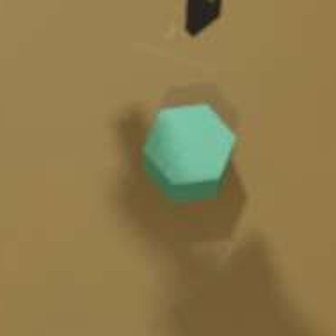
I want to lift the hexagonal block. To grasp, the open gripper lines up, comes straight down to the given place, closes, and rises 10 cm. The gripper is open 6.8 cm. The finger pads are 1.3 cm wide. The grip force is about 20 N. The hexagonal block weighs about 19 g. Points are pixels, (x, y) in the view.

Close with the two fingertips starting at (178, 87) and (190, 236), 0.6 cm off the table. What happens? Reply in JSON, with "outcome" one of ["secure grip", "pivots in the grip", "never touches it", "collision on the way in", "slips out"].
{"outcome": "secure grip"}
